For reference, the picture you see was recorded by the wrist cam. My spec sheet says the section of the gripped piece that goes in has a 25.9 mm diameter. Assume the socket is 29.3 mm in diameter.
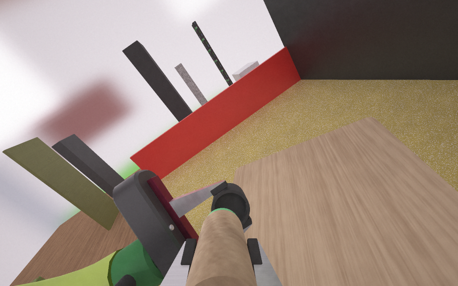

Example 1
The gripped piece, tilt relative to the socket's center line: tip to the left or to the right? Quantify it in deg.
0 degrees
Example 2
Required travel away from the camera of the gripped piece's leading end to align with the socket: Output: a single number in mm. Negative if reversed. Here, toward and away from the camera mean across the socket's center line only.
-2.9
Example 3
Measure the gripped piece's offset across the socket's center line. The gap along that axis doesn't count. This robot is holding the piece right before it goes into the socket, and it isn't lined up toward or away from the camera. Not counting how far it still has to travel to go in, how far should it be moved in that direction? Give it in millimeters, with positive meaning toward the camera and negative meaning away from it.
+2.9 mm
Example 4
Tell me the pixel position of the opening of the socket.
(230, 209)
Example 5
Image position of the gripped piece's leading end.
(222, 225)
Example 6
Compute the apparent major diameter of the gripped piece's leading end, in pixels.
34 px
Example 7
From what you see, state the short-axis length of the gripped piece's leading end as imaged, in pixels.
33 px
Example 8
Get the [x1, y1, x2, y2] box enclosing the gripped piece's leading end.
[205, 208, 238, 242]
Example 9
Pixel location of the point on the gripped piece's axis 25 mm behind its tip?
(222, 241)
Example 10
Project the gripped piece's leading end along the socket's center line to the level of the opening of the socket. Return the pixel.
(222, 213)
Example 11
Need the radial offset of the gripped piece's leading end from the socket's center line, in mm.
8.0 mm
